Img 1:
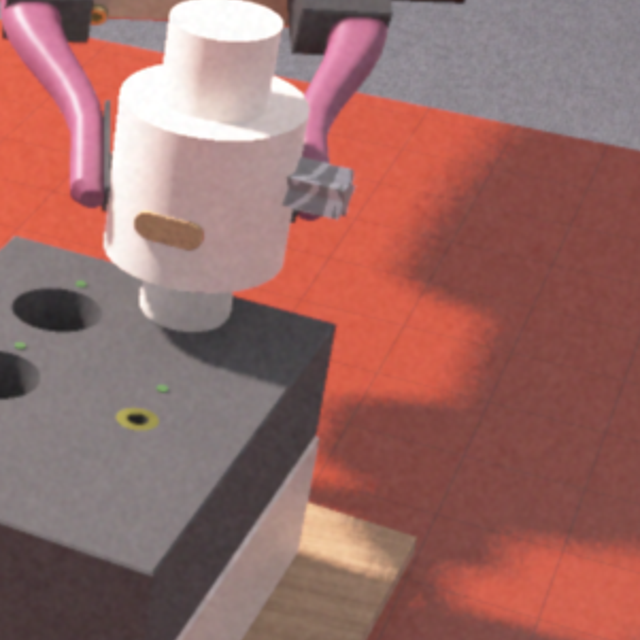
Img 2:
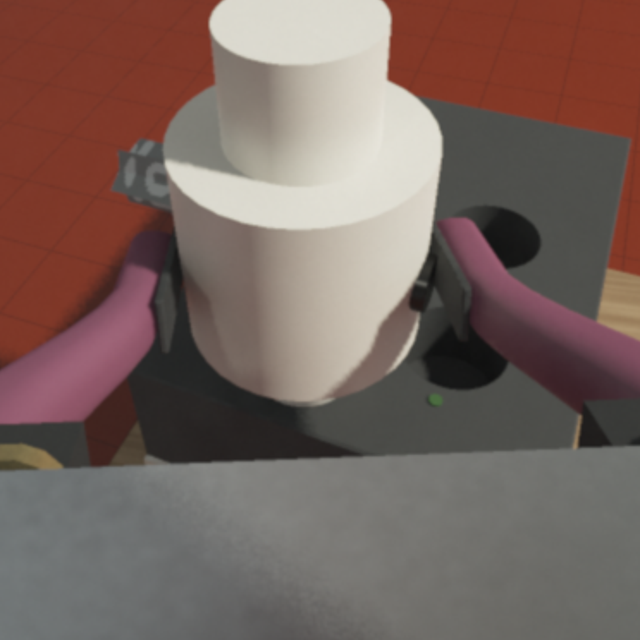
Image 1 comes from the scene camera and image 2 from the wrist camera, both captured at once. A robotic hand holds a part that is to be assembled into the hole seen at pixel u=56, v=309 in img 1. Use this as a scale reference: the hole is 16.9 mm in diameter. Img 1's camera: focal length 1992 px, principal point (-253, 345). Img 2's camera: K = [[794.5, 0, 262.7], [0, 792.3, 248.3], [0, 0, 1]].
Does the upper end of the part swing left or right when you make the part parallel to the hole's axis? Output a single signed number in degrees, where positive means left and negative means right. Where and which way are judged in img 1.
0
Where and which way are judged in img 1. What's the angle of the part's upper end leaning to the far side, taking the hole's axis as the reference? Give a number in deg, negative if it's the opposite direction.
0
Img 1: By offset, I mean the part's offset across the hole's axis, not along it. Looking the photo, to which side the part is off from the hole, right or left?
Right
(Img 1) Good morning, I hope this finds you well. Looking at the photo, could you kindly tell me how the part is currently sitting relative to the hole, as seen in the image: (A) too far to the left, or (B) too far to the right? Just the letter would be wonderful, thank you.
B
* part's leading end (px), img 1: (184, 310)
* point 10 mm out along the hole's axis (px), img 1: (61, 262)
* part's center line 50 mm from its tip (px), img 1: (220, 62)
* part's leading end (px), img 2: (303, 364)
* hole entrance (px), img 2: (454, 346)
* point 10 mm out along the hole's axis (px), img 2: (463, 303)
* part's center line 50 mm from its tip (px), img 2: (300, 84)
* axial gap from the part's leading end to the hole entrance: 0.2 mm
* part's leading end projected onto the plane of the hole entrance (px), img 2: (303, 365)
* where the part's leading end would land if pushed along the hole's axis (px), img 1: (184, 311)
